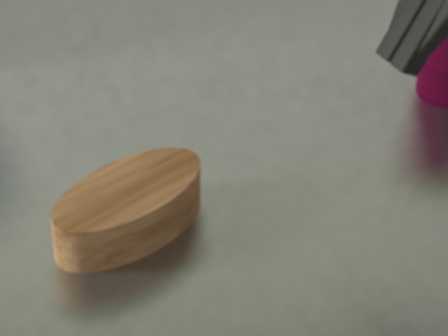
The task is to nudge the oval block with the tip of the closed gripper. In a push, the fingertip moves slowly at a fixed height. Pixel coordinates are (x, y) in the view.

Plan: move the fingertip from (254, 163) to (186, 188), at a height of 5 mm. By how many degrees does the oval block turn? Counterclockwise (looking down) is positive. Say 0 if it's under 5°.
0
